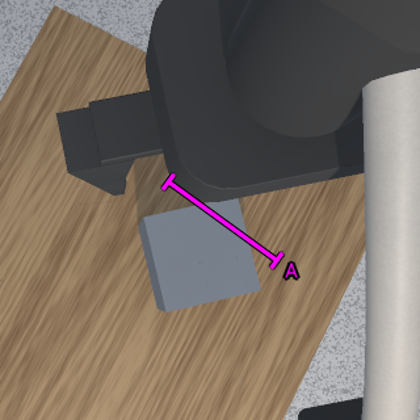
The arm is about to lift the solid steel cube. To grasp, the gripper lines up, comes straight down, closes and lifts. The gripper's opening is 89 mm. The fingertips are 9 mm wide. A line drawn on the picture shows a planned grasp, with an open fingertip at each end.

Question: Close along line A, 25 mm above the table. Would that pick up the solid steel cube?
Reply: No.
